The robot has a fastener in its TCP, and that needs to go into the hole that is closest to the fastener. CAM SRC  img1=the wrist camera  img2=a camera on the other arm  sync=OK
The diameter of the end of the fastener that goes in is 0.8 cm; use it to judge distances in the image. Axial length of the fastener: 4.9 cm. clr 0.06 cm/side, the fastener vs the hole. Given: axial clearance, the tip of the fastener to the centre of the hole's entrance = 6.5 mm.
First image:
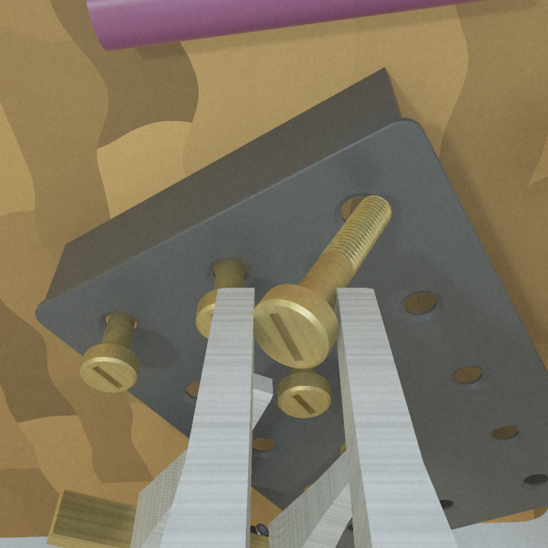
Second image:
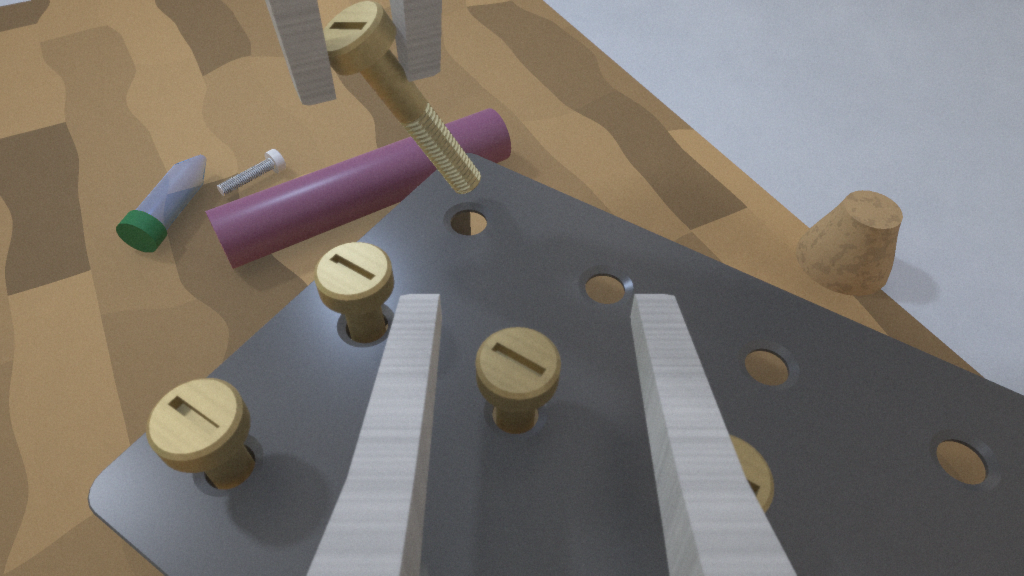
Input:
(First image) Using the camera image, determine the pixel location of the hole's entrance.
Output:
(359, 213)
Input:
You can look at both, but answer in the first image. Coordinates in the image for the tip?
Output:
(375, 209)
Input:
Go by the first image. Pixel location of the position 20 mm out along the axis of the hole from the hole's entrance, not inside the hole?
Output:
(369, 268)
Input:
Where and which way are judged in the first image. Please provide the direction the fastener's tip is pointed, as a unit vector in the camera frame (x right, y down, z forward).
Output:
[0.44, -0.53, 0.73]
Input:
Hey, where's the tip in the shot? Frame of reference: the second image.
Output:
(467, 182)
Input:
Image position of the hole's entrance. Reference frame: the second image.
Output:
(468, 219)
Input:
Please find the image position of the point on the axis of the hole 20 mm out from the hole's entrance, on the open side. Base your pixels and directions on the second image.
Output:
(466, 156)
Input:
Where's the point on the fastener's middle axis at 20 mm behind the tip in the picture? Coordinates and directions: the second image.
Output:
(425, 127)
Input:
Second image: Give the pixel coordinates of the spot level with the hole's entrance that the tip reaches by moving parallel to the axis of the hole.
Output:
(468, 201)
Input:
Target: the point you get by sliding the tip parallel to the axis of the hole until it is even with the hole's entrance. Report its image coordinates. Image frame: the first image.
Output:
(372, 193)
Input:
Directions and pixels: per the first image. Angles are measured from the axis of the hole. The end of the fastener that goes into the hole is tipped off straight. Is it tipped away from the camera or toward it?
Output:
away
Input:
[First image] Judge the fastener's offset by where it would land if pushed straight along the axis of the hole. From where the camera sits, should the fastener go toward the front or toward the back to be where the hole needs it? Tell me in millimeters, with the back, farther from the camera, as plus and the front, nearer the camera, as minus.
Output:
+5.3 mm
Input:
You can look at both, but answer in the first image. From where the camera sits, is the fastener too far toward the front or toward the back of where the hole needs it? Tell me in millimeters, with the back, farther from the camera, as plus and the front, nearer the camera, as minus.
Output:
-5.3 mm
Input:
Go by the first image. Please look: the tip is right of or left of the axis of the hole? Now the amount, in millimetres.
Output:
3.9 mm right
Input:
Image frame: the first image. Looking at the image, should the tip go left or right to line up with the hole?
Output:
Left
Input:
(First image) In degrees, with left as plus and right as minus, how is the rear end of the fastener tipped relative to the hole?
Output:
+24°
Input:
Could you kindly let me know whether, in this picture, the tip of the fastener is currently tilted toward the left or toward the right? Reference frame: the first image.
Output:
The tip is tilted toward the right.
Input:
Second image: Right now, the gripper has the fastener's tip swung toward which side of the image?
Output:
Right
